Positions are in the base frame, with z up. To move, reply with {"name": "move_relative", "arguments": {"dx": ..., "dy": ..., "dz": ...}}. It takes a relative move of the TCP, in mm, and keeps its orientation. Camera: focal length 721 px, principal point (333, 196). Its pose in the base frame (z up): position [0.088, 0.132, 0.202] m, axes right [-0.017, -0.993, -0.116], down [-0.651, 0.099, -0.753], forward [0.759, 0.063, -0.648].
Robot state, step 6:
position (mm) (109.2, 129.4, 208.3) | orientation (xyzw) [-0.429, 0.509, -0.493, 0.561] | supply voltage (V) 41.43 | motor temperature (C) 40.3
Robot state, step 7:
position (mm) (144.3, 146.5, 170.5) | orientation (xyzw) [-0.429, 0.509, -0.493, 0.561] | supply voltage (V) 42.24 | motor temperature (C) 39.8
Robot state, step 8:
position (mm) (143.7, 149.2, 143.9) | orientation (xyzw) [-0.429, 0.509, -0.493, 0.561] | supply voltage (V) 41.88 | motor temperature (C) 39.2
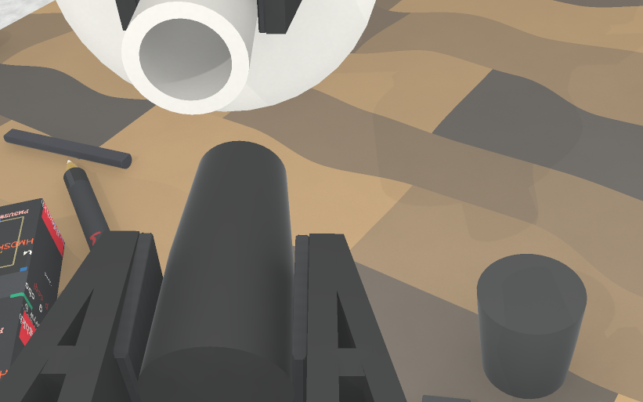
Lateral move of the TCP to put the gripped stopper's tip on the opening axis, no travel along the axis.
{"name": "move_relative", "arguments": {"dx": 0.1, "dy": 11.3, "dz": 2.3}}
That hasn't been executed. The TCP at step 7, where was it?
(144.3, 146.5, 170.5)
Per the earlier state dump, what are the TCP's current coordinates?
(143.7, 149.2, 143.9)
